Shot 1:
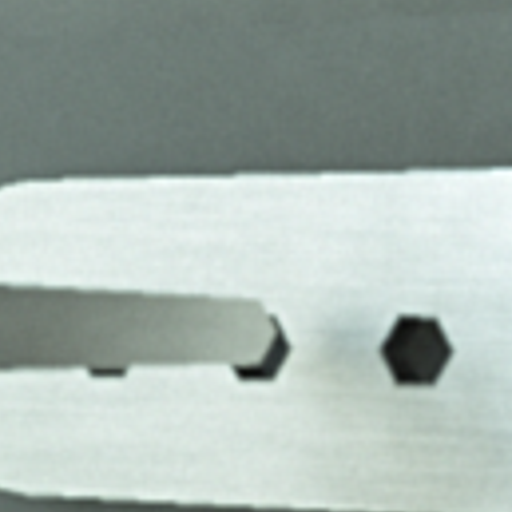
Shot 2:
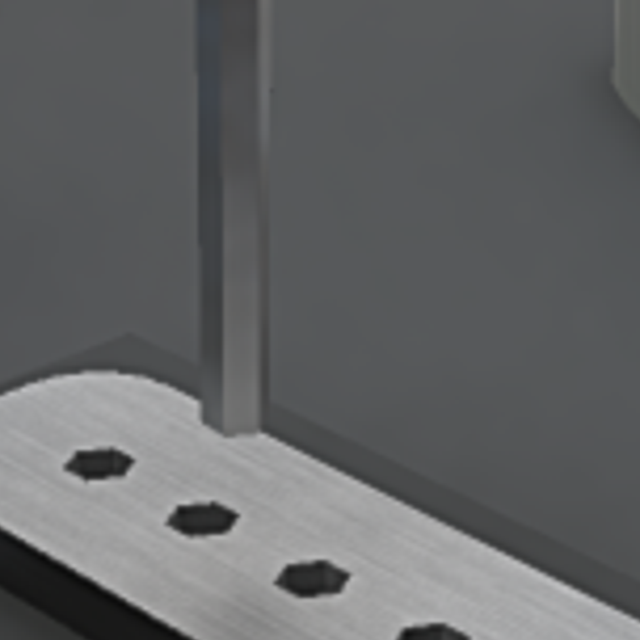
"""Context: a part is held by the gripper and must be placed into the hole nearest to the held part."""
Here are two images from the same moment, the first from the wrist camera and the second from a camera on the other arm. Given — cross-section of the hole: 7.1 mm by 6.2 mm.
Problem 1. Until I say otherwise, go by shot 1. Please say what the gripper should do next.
Swing the part's back end 3° farther from the camera, pivoting on its tip. Shift the part 1.4 mm down in the image and 3.6 mm farther from the camera. Then push it straight in.
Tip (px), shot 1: (242, 330)
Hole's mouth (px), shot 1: (256, 348)
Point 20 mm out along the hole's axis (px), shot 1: (152, 343)
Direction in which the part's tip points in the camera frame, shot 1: [0.34, -0.03, 0.94]
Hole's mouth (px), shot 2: (202, 519)
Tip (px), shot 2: (235, 423)
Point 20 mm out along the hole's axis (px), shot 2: (195, 322)
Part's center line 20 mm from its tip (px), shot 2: (234, 223)
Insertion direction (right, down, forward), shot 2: [0.00, 0.91, 0.42]
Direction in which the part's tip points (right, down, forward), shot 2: [-0.03, 0.88, 0.48]
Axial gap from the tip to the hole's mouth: 10.8 mm
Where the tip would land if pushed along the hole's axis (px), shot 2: (239, 528)
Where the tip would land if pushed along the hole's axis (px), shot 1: (294, 333)

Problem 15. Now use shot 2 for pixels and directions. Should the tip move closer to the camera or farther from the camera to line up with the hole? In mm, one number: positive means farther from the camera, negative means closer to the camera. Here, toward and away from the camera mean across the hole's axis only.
1.9
